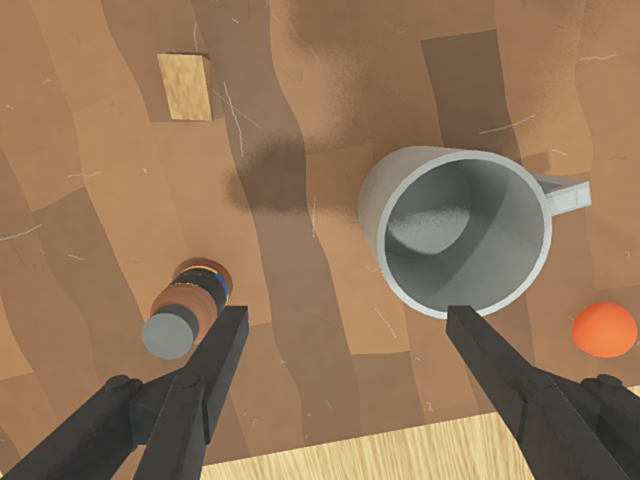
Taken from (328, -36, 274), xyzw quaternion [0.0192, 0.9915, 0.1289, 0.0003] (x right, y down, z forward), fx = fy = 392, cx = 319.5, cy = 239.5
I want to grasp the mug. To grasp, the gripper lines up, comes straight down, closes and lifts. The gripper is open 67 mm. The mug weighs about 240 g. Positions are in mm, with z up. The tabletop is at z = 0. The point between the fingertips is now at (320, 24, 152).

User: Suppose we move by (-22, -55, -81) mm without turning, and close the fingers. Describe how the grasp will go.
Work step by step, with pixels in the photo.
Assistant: Open fingertips: (310, 144) and (444, 145)
Their height above the table: 71 mm
Way in: a finger hits the mug at (460, 158).
Answer: A finger hits the mug on the way in.

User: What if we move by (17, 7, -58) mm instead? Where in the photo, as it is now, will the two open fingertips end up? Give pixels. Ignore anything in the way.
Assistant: (236, 279) and (373, 279)

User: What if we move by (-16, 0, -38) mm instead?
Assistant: (301, 278) and (456, 278)

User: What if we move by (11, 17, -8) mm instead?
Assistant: (225, 352) and (407, 352)

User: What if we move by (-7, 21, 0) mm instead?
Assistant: (273, 373) and (463, 373)

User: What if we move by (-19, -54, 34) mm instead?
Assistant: (287, 163) and (592, 163)

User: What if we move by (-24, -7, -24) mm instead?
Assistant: (318, 275) and (489, 274)

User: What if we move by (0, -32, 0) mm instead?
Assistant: (240, 228) and (451, 228)
